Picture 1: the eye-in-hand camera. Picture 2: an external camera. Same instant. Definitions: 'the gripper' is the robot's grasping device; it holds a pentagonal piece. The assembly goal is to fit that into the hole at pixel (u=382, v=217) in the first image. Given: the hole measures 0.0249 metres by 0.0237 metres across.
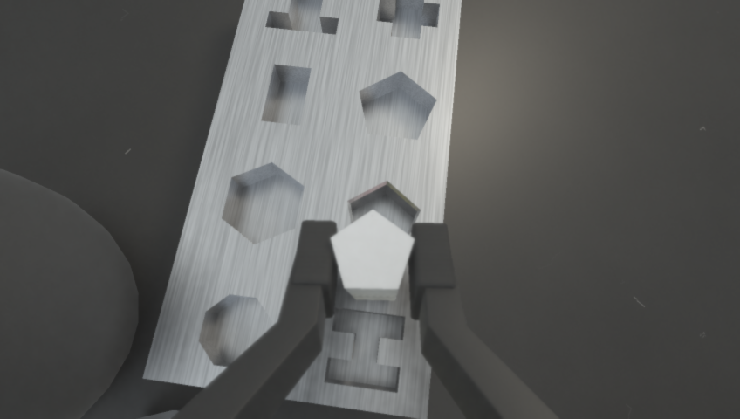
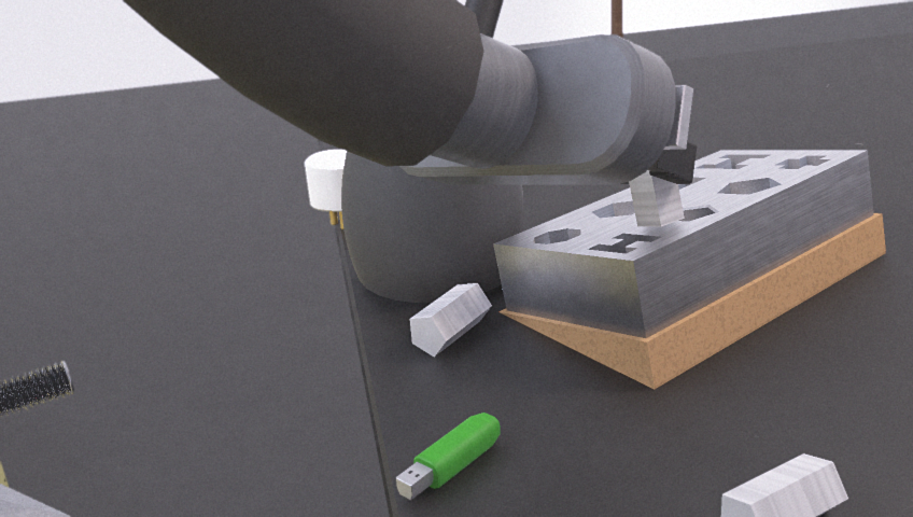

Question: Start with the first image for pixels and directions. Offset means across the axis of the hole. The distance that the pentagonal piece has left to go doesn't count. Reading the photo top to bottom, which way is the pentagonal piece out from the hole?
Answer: Toward the bottom

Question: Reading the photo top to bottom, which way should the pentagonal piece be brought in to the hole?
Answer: Toward the top

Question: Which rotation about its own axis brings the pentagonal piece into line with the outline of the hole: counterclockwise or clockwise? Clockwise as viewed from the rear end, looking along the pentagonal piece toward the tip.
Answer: clockwise

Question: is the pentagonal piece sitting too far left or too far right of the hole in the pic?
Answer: too far left

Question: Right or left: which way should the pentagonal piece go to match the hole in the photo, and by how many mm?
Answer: Right, 2.4 mm
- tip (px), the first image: [376, 273]
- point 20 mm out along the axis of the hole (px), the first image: [383, 200]
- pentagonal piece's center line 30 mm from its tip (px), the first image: [373, 258]
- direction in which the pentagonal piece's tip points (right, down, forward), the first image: [0.04, 0.29, 0.96]
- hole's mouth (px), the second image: [690, 213]
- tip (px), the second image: [660, 220]
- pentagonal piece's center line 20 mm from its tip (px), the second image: [652, 178]
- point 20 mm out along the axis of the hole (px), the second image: [684, 172]
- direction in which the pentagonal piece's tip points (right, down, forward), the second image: [0.23, 0.95, 0.23]
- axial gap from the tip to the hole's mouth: 2.8 mm
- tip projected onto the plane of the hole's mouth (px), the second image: [661, 226]
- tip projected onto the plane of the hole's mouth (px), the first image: [376, 274]
